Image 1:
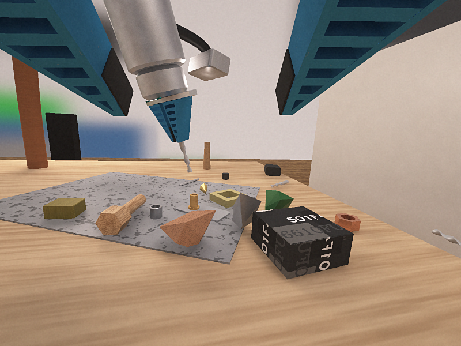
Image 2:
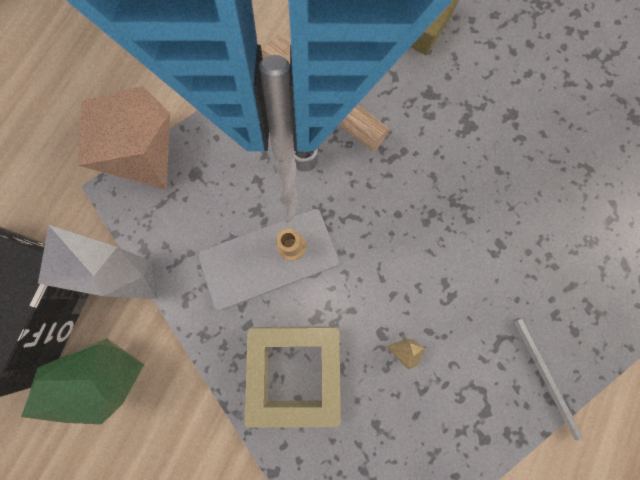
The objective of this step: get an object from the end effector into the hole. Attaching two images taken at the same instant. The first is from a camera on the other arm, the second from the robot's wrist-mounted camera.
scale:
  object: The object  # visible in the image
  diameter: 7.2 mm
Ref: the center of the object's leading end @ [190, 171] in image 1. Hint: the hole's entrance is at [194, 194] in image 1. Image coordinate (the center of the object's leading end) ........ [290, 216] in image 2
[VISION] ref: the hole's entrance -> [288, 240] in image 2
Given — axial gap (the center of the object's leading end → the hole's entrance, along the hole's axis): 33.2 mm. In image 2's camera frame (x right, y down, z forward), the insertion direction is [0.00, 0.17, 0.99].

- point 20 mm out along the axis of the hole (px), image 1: [194, 181]
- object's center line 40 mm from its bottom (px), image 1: [182, 145]
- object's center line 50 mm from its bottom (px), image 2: [280, 121]
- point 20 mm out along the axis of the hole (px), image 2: [283, 232]
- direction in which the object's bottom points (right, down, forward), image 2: [-0.03, 0.46, 0.89]
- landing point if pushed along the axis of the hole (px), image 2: [297, 232]
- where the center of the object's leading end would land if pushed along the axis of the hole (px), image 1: [190, 194]
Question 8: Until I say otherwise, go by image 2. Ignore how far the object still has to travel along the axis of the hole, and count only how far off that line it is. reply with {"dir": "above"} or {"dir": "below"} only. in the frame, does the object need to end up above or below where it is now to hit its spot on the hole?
{"dir": "below"}
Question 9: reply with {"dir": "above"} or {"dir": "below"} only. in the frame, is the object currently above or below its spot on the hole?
{"dir": "above"}
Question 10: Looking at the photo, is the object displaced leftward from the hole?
No
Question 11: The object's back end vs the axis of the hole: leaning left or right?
right
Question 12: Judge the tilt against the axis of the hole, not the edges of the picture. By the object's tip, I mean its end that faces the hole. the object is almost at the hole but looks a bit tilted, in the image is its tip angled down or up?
its tip is angled down.
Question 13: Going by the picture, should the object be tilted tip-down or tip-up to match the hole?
tip-up
